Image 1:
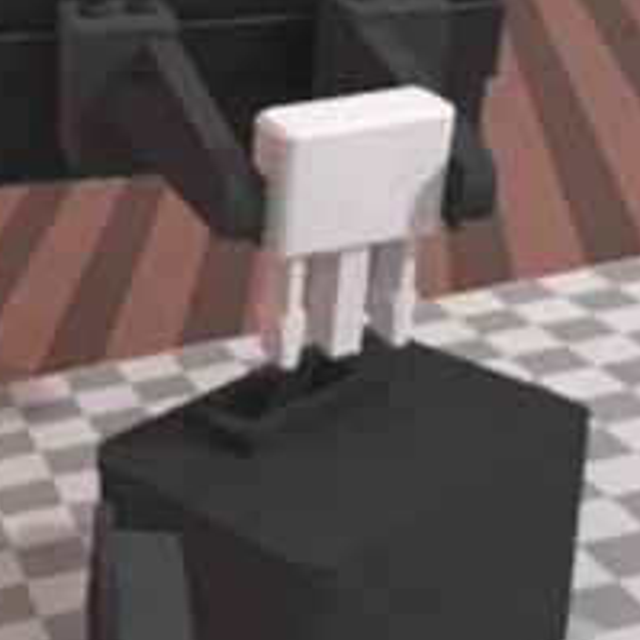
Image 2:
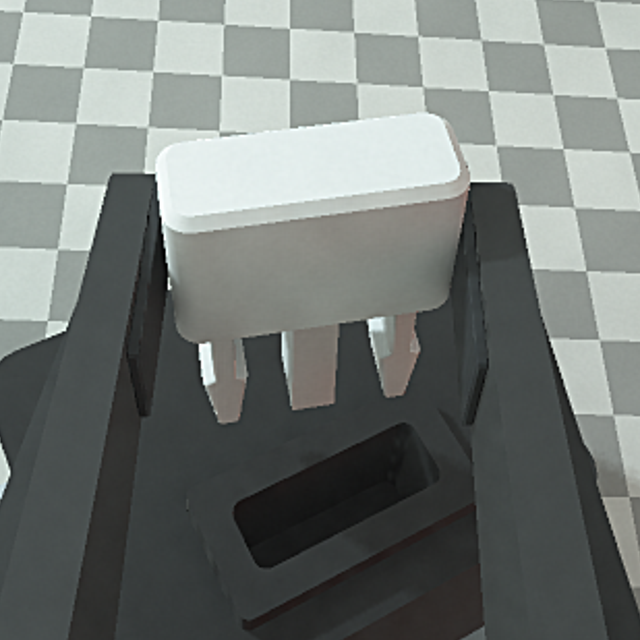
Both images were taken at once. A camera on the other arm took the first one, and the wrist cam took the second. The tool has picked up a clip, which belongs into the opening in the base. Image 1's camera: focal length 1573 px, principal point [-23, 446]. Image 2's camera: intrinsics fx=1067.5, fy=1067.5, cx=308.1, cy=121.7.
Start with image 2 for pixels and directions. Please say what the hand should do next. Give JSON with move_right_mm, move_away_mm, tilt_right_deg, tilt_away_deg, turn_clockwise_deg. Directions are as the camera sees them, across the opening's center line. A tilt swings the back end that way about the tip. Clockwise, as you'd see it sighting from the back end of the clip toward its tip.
{"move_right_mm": 5.8, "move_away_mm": -7.7, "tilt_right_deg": 4, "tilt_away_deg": -2, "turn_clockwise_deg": -18}

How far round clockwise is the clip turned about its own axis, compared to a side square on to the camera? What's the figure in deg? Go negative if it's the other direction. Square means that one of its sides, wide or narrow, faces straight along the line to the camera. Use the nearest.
-12

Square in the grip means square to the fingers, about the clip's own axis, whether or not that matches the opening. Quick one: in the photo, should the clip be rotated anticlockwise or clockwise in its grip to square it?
It should be rotated clockwise in its grip.

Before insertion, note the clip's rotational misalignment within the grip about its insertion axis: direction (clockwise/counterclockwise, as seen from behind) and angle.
Counterclockwise, 12°

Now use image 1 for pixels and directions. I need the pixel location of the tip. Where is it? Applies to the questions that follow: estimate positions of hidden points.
[332, 345]

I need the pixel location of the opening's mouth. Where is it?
[286, 387]

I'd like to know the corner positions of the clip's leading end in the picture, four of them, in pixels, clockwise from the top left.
[258, 347], [380, 323], [406, 344], [282, 369]

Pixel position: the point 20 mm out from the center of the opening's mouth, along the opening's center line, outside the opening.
[287, 270]

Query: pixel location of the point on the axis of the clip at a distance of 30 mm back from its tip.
[350, 156]

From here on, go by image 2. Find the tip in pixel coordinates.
[307, 379]

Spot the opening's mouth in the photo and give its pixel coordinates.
[338, 492]

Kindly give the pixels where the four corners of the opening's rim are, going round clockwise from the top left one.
[227, 506], [408, 418], [445, 478], [260, 574]

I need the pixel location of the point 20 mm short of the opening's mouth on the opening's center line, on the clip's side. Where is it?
[355, 415]

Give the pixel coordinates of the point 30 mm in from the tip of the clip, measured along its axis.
[311, 212]

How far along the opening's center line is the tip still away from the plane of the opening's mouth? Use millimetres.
10.5 mm

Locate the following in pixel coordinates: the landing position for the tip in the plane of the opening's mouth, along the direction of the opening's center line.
[301, 420]

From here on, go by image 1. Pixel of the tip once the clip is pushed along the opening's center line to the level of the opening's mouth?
[331, 407]
